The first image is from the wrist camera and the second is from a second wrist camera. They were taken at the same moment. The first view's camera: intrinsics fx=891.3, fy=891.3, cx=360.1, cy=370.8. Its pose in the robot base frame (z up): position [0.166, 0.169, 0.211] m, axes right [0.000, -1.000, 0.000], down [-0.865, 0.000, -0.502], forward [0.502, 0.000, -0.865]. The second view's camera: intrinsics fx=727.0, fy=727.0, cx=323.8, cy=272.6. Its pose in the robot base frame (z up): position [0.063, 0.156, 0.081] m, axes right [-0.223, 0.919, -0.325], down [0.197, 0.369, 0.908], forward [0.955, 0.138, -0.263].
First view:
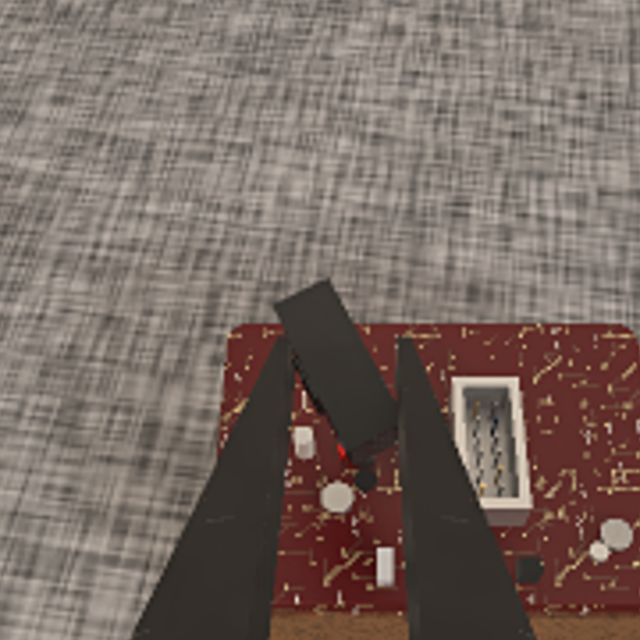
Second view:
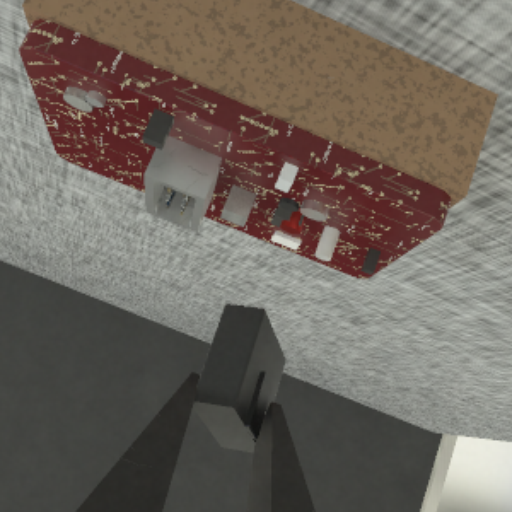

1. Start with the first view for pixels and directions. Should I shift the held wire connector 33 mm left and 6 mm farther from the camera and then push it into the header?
Not yet. That move goes the wrong way. Swing the held wire connector's rear end 16.8 deg farther from the camera, pivoting on its leading end. Twist it 27.0 deg clockwise, as seen from its rear end. Move the held wire connector 33 mm right and 6 mm farther from the camera. Then push it straight in.
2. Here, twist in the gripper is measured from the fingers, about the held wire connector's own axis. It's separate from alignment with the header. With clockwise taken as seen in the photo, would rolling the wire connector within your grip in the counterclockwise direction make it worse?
Yes
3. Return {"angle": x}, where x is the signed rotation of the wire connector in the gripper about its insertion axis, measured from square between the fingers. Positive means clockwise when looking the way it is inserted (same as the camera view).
{"angle": -27.2}
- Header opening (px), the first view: (490, 439)
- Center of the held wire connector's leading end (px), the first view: (344, 394)
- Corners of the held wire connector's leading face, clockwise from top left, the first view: (290, 347), (336, 323), (399, 442), (351, 467)
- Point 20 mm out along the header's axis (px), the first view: (502, 398)
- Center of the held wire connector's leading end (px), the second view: (257, 333)
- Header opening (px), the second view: (173, 206)
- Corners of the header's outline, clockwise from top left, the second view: (153, 181), (195, 198), (190, 227), (153, 212)
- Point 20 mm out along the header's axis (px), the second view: (144, 273)
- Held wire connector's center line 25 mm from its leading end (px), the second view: (229, 421)
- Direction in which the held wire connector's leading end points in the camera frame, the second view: [0.22, -0.82, 0.52]
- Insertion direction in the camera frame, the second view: [0.33, -0.91, 0.26]
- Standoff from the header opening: 24 mm
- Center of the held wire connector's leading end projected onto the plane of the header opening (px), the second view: (288, 251)
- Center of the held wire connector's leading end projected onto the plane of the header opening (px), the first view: (345, 445)
